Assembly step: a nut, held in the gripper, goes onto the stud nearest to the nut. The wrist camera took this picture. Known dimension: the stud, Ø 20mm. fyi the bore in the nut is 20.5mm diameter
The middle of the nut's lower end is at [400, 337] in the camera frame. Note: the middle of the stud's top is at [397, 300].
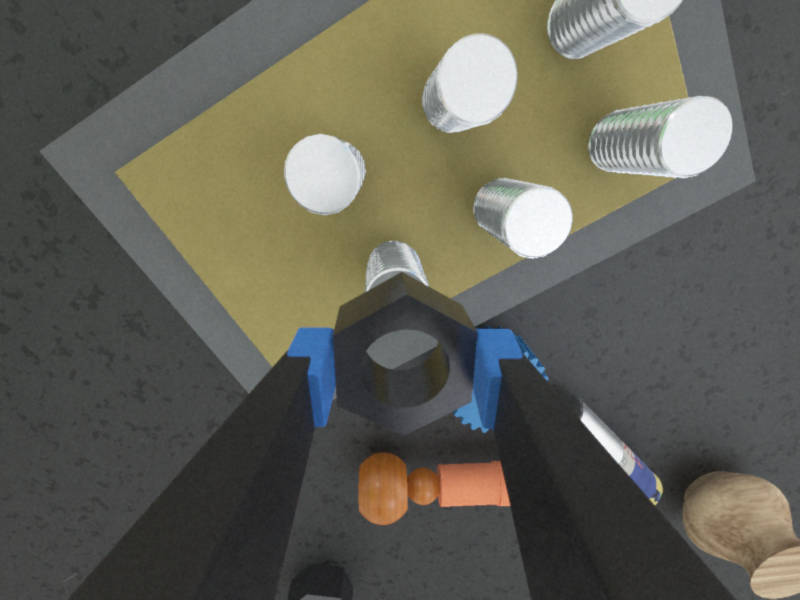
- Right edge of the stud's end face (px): [428, 296]
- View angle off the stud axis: 21°
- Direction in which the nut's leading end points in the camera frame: [-0.06, -0.36, 0.93]
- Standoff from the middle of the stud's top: 10.4 mm
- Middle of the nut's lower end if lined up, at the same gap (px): [399, 314]
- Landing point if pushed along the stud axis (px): [399, 321]
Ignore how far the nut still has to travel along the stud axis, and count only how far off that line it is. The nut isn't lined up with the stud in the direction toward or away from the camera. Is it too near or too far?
Too far
